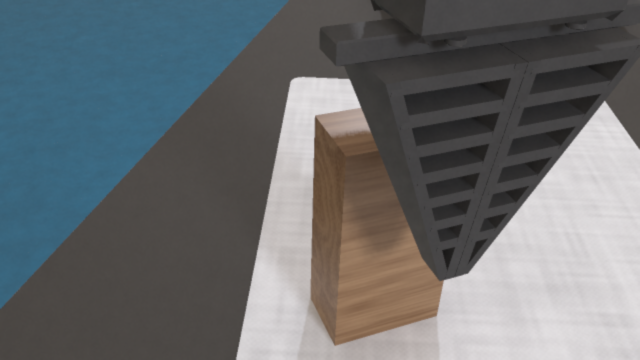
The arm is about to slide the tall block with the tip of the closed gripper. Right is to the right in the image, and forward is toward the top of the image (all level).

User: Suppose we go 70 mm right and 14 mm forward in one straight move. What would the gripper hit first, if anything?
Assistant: Nothing
